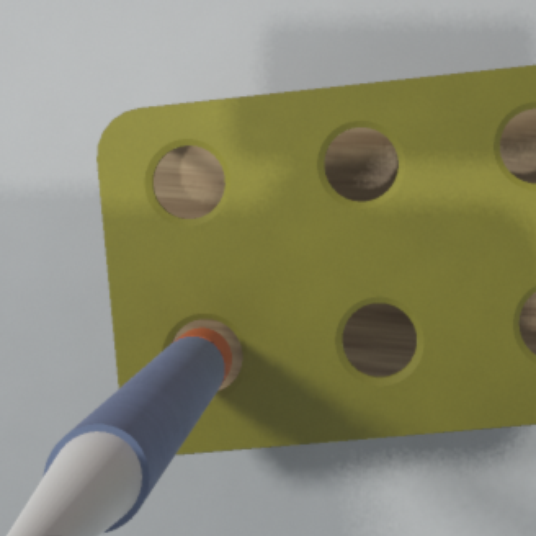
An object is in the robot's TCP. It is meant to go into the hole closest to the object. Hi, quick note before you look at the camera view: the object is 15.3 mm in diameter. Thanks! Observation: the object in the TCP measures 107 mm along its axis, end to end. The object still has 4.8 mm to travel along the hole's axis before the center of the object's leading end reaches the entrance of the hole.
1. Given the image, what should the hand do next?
Tilt the object's rear end 3° left and 4° down in the image, pivoting on its leading end. Then push it straight in.
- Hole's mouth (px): (204, 357)
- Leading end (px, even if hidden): (201, 358)
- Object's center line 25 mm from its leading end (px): (176, 387)
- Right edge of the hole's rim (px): (241, 357)
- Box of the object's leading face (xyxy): [175, 331, 228, 386]
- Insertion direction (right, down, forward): [0.05, 0.02, 1.00]
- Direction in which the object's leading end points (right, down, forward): [-0.01, 0.08, 1.00]
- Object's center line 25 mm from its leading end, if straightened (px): (169, 395)
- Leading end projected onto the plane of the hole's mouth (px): (206, 352)
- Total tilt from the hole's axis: 5°
